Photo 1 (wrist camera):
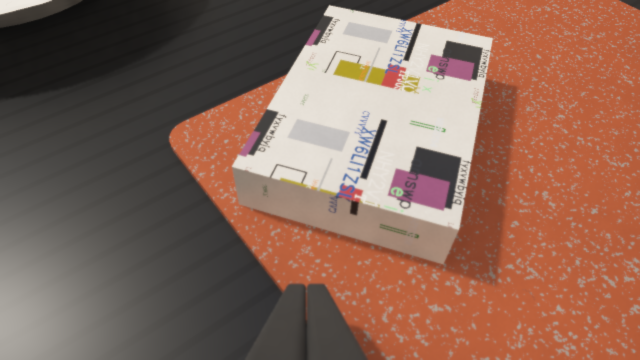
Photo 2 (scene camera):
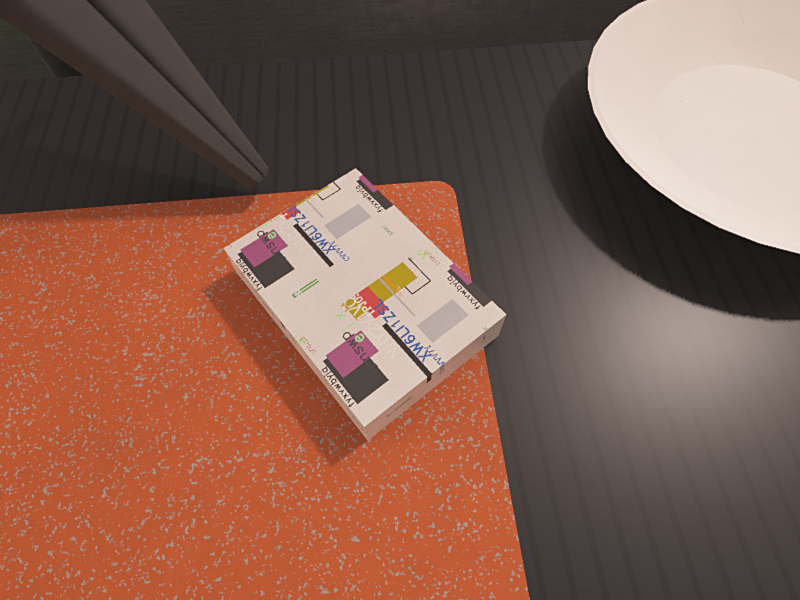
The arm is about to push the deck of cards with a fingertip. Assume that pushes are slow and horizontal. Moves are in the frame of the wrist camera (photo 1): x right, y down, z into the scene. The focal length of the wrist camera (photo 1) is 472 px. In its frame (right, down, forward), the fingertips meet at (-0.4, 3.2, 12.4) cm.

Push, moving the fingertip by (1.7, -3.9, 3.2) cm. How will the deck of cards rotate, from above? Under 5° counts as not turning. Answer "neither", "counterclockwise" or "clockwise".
neither

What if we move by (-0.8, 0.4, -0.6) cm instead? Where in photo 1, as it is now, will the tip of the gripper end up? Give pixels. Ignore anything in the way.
(272, 325)

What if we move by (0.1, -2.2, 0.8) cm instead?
(311, 217)

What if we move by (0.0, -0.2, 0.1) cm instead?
(306, 295)

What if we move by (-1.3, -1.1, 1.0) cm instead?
(263, 253)

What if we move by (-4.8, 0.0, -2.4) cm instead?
(77, 332)
